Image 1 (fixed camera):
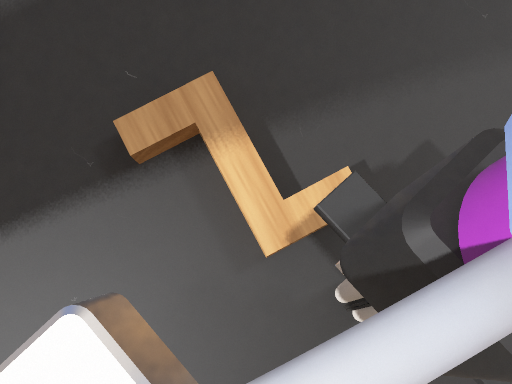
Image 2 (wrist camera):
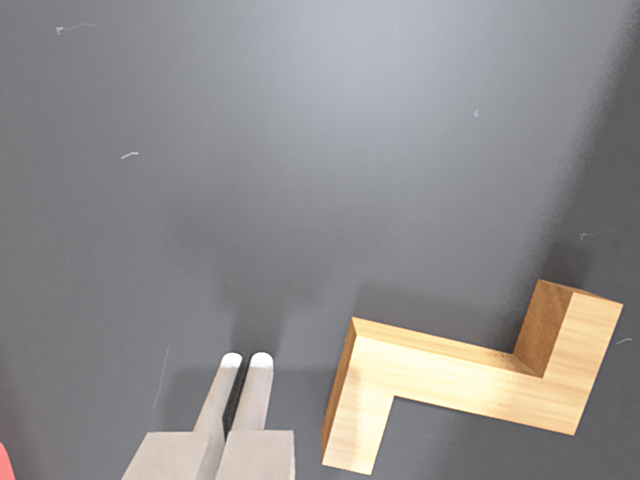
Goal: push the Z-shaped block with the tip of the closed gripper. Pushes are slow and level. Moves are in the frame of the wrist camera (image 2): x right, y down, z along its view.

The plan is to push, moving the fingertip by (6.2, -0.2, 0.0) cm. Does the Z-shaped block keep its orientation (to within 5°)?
Yes
